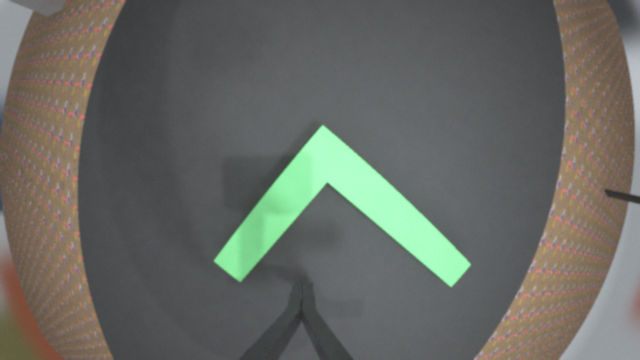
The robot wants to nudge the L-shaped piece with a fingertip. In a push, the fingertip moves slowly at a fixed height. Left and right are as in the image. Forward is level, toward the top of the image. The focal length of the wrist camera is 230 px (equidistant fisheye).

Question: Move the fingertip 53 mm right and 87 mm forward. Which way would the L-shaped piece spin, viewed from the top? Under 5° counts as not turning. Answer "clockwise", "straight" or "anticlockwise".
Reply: straight

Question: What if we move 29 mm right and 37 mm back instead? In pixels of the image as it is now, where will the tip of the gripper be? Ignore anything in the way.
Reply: (342, 324)

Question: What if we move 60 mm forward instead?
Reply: (301, 209)
